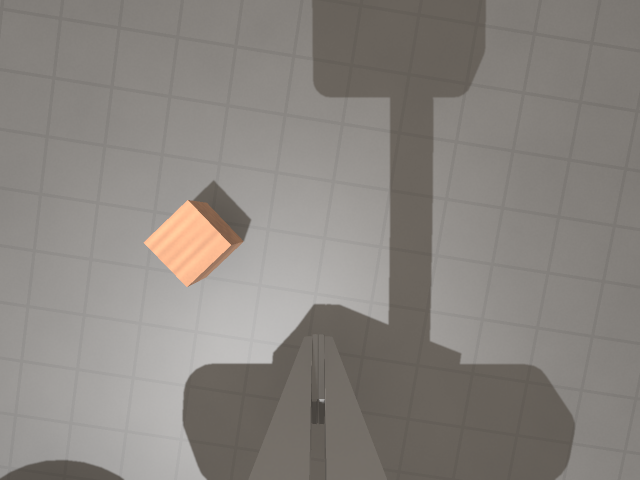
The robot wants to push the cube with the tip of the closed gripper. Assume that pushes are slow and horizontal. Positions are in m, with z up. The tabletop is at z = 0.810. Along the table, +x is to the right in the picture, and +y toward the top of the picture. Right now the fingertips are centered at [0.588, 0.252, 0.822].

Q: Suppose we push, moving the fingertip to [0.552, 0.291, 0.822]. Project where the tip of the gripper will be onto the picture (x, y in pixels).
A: [218, 238]

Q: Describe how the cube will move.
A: It slides, and turns counterclockwise by about 35° (seen from above).

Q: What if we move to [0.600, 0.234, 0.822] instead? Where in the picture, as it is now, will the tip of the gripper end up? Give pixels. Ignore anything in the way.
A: [351, 395]

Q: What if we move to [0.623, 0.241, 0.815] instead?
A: [409, 368]
